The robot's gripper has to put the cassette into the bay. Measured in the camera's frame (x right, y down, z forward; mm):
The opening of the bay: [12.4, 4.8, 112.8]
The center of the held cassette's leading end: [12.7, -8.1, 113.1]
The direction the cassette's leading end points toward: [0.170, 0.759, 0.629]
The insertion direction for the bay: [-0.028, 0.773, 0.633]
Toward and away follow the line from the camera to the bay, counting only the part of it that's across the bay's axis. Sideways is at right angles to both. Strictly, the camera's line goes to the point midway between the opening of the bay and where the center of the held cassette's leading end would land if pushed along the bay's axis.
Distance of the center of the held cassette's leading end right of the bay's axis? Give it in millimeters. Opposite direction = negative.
-1

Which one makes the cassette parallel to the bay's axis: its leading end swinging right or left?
left

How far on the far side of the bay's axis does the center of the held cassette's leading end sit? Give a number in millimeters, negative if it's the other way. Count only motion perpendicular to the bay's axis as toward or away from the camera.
8

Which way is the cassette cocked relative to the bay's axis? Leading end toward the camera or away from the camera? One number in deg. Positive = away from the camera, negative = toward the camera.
2
